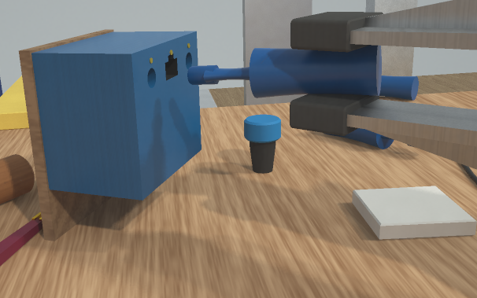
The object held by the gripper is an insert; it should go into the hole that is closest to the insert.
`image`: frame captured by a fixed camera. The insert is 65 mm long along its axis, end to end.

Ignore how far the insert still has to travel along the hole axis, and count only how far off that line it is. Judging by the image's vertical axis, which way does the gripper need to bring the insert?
Down
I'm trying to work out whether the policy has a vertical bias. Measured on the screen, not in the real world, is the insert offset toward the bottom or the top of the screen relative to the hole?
Top
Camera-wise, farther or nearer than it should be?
Farther
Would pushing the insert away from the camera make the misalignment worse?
Yes
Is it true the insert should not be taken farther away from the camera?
Yes
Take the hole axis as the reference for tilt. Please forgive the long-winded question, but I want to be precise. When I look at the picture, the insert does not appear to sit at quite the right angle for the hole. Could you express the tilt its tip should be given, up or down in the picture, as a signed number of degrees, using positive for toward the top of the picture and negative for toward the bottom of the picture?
+3.2°
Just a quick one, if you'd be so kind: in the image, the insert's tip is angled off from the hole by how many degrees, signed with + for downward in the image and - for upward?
+3.2°
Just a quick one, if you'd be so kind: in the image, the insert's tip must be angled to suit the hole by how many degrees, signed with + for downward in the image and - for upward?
-3.2°
